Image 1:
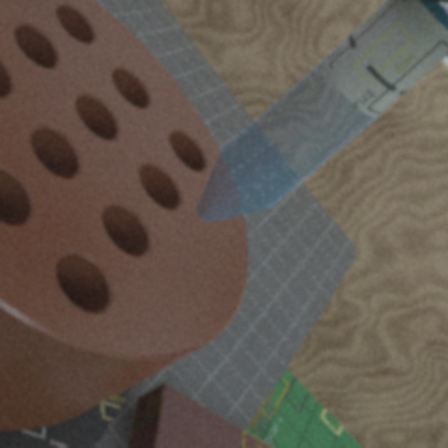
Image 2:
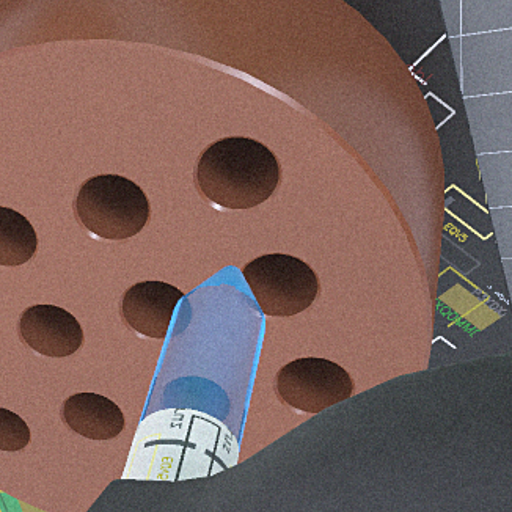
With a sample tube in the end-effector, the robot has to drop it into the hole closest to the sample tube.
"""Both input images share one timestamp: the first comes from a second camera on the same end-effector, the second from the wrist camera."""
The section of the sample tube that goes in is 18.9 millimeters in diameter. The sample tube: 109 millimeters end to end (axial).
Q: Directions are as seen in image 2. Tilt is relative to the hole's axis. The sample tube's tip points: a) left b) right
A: a

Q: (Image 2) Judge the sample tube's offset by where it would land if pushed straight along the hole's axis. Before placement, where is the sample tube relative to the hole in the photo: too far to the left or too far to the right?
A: It's too far to the right.

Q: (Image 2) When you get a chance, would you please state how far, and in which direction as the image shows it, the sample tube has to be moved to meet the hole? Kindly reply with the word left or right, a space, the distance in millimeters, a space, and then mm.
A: left 6.3 mm

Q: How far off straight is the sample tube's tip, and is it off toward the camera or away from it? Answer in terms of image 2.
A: 2°, toward the camera

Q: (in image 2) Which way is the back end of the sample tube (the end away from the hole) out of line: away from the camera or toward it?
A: Away from the camera

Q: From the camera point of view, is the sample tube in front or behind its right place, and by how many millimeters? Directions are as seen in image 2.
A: In front, 6.9 mm

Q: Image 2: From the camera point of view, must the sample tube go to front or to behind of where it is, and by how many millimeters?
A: To behind, 6.9 mm
